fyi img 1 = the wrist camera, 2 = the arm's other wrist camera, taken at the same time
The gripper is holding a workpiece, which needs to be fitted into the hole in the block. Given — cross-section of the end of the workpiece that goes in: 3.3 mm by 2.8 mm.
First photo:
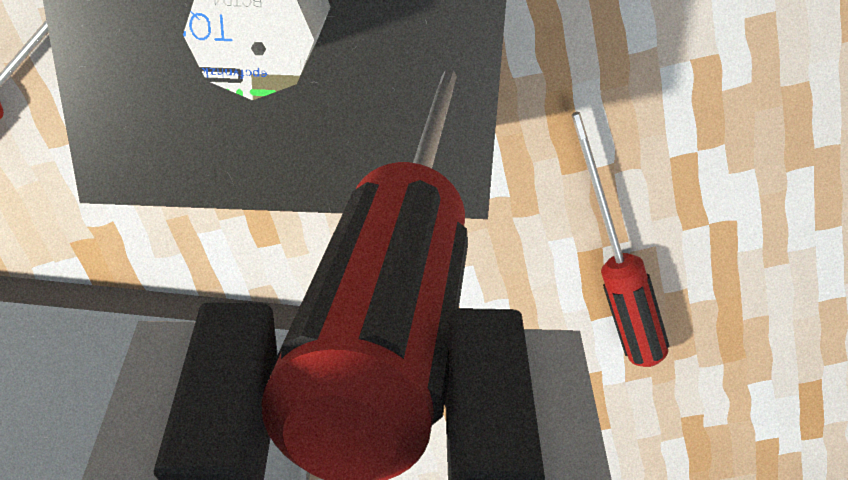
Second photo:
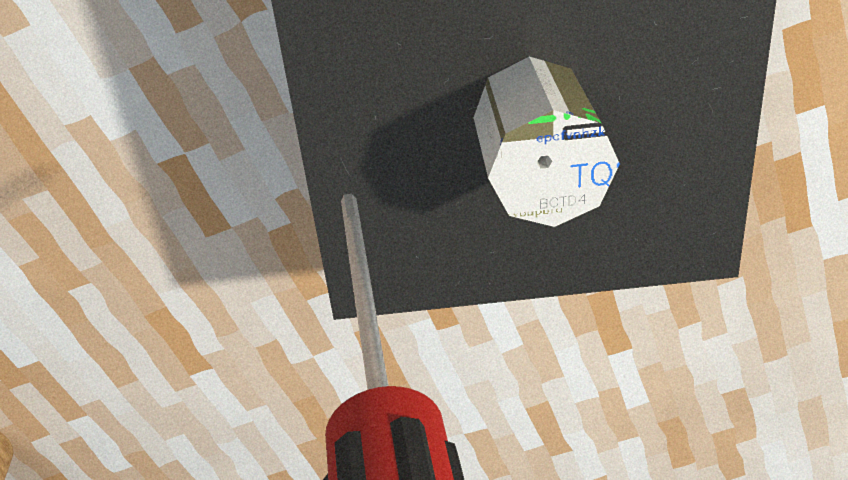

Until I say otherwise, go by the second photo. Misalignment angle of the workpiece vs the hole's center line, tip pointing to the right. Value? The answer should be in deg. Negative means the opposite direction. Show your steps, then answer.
Tip at (348,199)
50 mm back along its center line: (371,347)
If it were straight, that would be at (340,352)
The difference has a component of 31.7 px to the right
At about 6.13 px/mm, that's 31.7 / 6.13 = 5.2 mm
Its tail end leans asin(5.2 / 50) = 6° that way, so its tip points to the left
Answer: -6
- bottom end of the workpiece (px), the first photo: (449,75)
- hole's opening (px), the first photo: (258,48)
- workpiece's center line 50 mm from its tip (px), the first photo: (422,165)
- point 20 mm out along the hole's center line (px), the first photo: (240,75)
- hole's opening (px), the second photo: (544,162)
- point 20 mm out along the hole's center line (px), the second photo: (561,207)
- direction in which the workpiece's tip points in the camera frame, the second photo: [-0.15, -0.52, 0.84]
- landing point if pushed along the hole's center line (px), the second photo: (349,177)
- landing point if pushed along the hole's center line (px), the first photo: (448,62)
